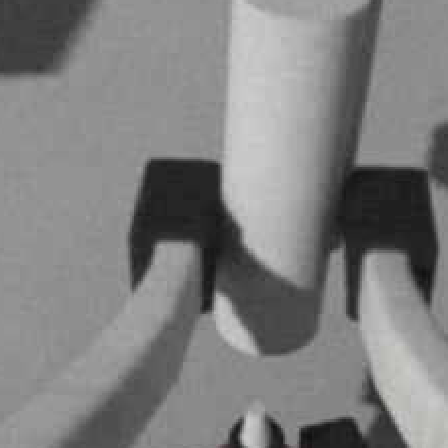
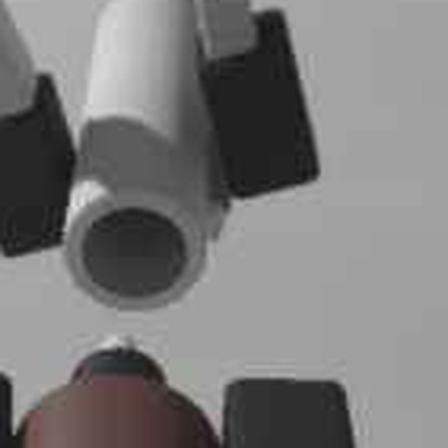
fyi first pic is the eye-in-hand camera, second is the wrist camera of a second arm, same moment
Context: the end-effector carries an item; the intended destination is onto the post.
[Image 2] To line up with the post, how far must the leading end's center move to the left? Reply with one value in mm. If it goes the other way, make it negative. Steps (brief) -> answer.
Leading end at (134, 253), post at (119, 346)
Gap along the axis ≈ 17.8 mm
Pushed straight on, it lands at (132, 353)
Its miss has a component of 13.8 px to the right
Scale that way ≈ 11.36 px/mm
Offset = 13.8 / 11.36 = 1.2 mm
So: +1.2

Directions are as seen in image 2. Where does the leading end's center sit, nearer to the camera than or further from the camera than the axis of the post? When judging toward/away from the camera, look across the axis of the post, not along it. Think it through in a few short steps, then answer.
Image 2: leading end at (134, 253), post at (119, 346)
Image 1: leading end at (267, 317), post at (257, 409)
Let g be the gap along the axis, d the offset away from image 2's camera, and s the offset to the right in image 2
s ≈ 1.2 mm
In image 2 it looks 9.0 mm out along the axis: 0.54 g - 0.84 d + 0.01 s = 9.0
In image 1 it looks 12.0 mm out along the axis: 0.63 g + 0.75 d + 0.21 s = 12.0
Solving: g = 17.8 mm, d = 0.7 mm
So: Further

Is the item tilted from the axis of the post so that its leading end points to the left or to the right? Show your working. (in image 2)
Leading end at (134, 253)
30 mm back along its center line: (147, 112)
If it were straight, that would be at (136, 121)
The difference has a component of 11.5 px to the right
At about 8.89 px/mm, that's 11.5 / 8.89 = 1.3 mm
Its back end leans asin(1.3 / 30) = 2° that way, so its leading end points to the left
So: Left

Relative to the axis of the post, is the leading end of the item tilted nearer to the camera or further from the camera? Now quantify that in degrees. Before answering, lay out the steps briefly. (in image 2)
Leading end at (134, 253)
30 mm back along its center line: (147, 112)
If it were straight, that would be at (136, 121)
The difference has a component of 9.2 px nearer to the camera
At about 8.2 px/mm, that's 9.2 / 8.2 = 1.1 mm
Its back end leans asin(1.1 / 30) = 2° that way, so its leading end points further from the camera
So: Further, 2 deg
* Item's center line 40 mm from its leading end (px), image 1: (293, 66)
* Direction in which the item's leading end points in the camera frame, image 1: [-0.05, 0.77, 0.64]
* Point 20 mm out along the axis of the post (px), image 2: (122, 235)
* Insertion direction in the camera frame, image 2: [-0.04, 0.58, -0.82]
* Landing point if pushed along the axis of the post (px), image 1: (264, 403)
